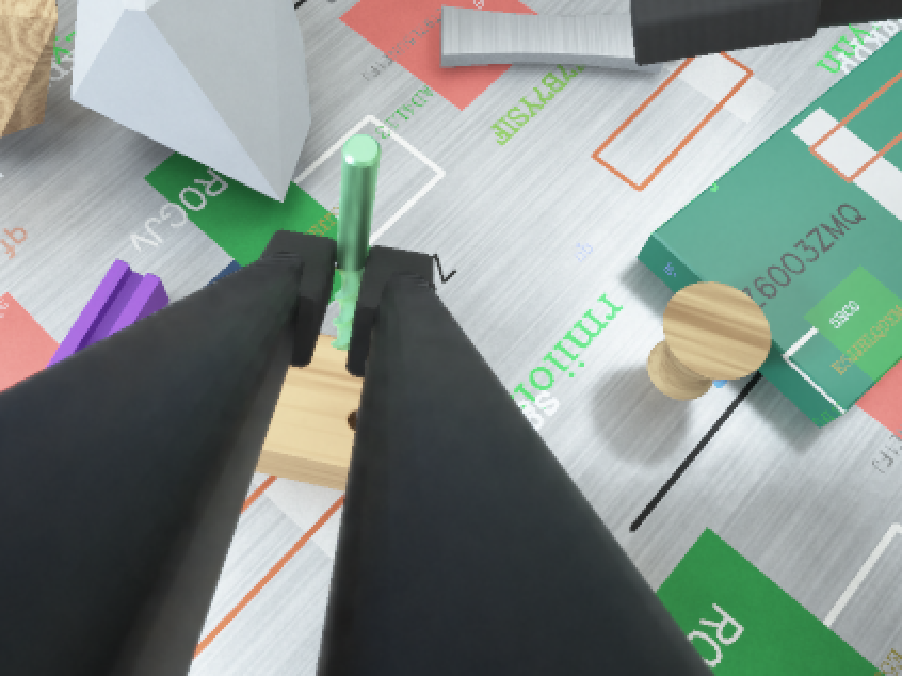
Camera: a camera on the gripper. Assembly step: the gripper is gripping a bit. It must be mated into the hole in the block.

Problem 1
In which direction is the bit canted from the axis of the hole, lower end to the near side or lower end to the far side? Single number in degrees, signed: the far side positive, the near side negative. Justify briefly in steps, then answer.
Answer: If it were straight, the bit would be seen about 22° from end-on
It's seen about 20° from end-on
Its back end leans 22 - 20 = 2° to the near side, so its lower end points to the far side
Answer: 2

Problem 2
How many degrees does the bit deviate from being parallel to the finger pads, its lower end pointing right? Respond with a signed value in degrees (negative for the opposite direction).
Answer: 0

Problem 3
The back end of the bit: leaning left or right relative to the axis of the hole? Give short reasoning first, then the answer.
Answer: Lower end at (342, 345)
50 mm back along its center line: (356, 203)
If it were straight, that would be at (338, 189)
The difference has a component of 18.1 px right
At about 8.4 px/mm, that's 18.1 / 8.4 = 2.2 mm
Its back end leans asin(2.2 / 50) = 3° that way, so its lower end points left
Answer: right

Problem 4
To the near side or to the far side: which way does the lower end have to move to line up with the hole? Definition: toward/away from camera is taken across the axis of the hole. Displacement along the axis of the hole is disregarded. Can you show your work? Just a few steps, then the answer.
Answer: Lower end at (342, 345), hole at (359, 420)
Gap along the axis ≈ 33.8 mm
Pushed straight in, it lands at (344, 407)
Its miss has a component of 12.6 px to the far side
Scale that way ≈ 4.77 px/mm
Offset = 12.6 / 4.77 = 2.6 mm
Answer: near side
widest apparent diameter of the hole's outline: 23 px
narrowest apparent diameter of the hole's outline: 22 px
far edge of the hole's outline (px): (358, 409)
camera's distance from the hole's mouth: 18.7 cm
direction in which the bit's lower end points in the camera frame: [-0.03, 0.38, 0.93]
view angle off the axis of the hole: 17°
